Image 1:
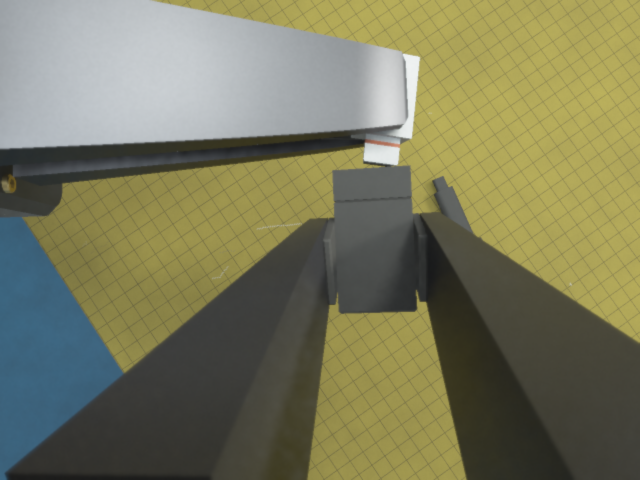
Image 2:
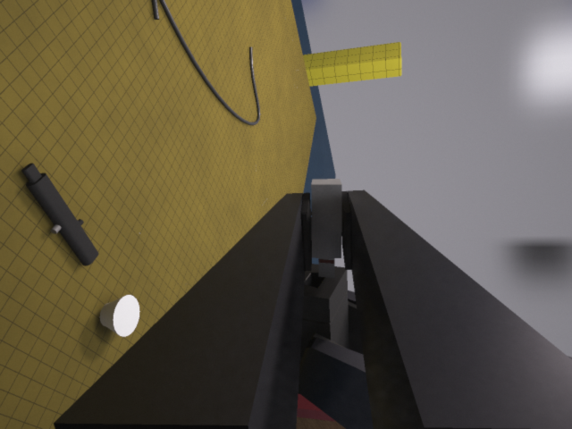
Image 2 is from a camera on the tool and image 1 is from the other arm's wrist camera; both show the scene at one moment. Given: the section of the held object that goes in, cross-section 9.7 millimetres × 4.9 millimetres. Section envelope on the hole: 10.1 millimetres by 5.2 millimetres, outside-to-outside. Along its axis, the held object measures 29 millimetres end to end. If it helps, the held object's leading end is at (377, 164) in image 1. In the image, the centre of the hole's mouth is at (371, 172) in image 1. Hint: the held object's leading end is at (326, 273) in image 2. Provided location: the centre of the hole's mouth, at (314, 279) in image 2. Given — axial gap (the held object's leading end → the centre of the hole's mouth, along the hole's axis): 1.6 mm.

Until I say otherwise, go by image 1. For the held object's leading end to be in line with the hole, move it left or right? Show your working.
Leading end at (377, 164), hole at (371, 172)
Gap along the axis ≈ 1.6 mm
Pushed straight in, it lands at (378, 170)
Its miss has a component of 7.1 px right
Scale that way ≈ 3.63 px/mm
Offset = 7.1 / 3.63 = 2.0 mm
Answer: Left
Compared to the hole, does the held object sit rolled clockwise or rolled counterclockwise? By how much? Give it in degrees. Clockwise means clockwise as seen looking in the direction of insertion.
Counterclockwise, 18 degrees
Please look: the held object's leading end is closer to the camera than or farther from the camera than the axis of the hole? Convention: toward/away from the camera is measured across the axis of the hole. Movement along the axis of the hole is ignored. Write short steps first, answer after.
Image 1: leading end at (377, 164), hole at (371, 172)
Image 2: leading end at (326, 273), hole at (314, 279)
Let g be the gap along the axis, d the offset away from image 1's camera, and s the offset to the right in image 1
s ≈ 2.0 mm
In image 1 it looks 2.1 mm out along the axis: 0.99 g - 0.15 d = 2.1
In image 2 it looks 3.7 mm across the axis (right is positive): -0.94 d + 0.35 s = 3.7
Solving: g = 1.6 mm, d = -3.2 mm
Answer: Closer
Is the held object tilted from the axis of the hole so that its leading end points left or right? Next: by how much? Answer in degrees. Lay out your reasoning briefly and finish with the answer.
Leading end at (377, 164)
10 mm back along its center line: (381, 127)
If it were straight, that would be at (376, 127)
The difference has a component of 5.3 px right
At about 3.69 px/mm, that's 5.3 / 3.69 = 1.4 mm
Its back end leans asin(1.4 / 10) = 8° that way, so its leading end points left
Answer: Left, 8 degrees
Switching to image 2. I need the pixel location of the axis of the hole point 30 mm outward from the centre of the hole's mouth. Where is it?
(310, 188)
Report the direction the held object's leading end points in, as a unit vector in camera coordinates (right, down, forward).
[0.02, 0.98, 0.19]
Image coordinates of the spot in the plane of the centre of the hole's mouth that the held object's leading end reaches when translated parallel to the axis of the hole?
(326, 277)
